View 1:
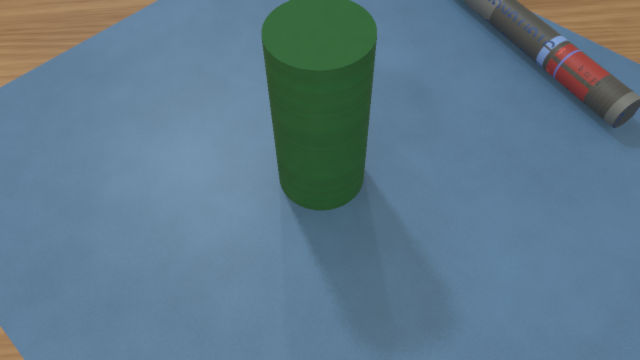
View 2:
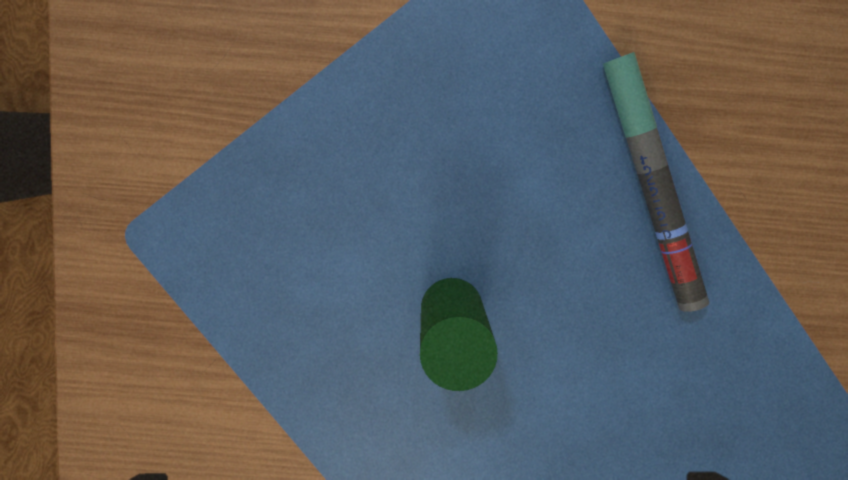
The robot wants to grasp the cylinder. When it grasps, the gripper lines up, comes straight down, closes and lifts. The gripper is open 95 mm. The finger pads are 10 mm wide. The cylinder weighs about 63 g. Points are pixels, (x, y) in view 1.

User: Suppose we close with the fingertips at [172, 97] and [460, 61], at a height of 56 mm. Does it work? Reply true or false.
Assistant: true
